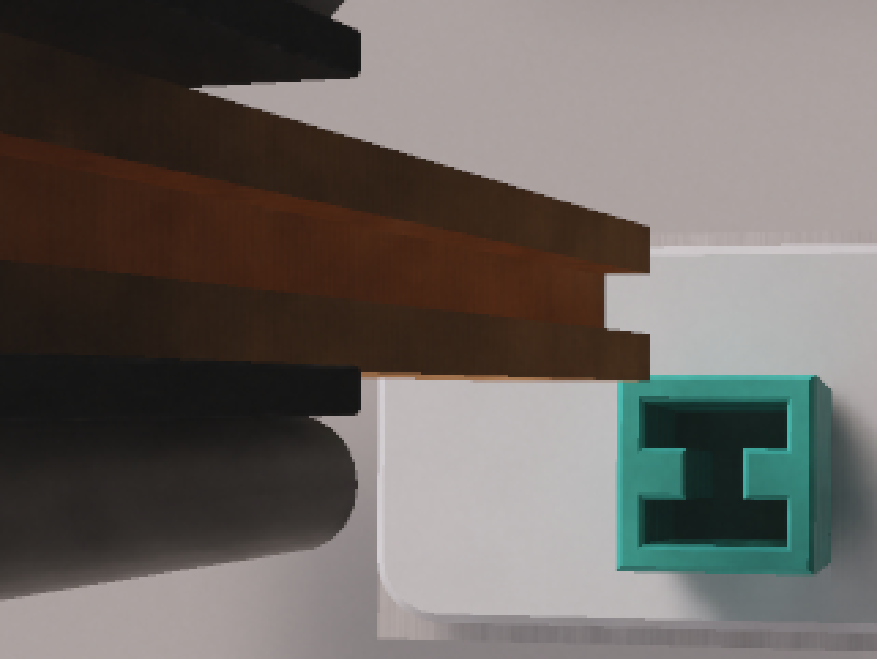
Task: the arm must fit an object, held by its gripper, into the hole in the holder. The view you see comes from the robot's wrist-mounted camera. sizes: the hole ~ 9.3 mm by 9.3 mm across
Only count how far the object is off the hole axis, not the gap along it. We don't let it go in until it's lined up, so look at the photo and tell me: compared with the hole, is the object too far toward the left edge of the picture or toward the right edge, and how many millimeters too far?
Toward the left edge, 6.9 mm
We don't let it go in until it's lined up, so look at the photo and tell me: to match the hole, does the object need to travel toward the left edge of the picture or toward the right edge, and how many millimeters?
Toward the right edge, 6.9 mm
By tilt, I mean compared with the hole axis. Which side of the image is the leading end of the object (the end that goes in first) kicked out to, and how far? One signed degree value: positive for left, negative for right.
-8°
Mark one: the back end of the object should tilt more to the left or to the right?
right
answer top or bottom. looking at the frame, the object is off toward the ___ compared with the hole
top
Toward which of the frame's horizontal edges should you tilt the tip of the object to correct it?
Toward the bottom edge
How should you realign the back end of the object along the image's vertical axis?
Tilt it up
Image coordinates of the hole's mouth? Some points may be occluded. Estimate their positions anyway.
[714, 473]
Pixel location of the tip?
[579, 305]
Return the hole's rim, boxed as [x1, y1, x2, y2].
[642, 401, 787, 547]
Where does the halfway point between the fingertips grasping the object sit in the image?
[67, 231]
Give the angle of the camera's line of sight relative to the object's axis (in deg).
18
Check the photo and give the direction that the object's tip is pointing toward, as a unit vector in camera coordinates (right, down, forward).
[0.32, 0.00, 0.95]
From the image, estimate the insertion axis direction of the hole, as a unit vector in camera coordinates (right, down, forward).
[0.19, 0.04, 0.98]
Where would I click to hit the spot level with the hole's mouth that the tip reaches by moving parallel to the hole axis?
[609, 320]
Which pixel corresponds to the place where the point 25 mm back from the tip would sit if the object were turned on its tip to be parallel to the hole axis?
[490, 260]
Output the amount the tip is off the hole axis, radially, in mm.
12.2
